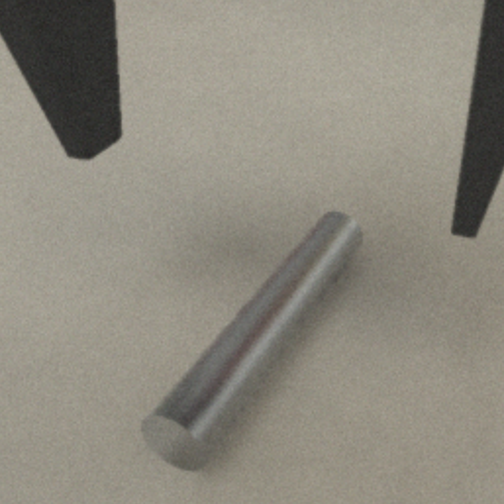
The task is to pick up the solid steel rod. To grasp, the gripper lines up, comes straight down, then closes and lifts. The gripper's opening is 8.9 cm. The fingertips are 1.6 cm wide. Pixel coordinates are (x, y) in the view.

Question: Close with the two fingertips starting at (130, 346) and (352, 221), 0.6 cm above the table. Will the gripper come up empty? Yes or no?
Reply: Yes
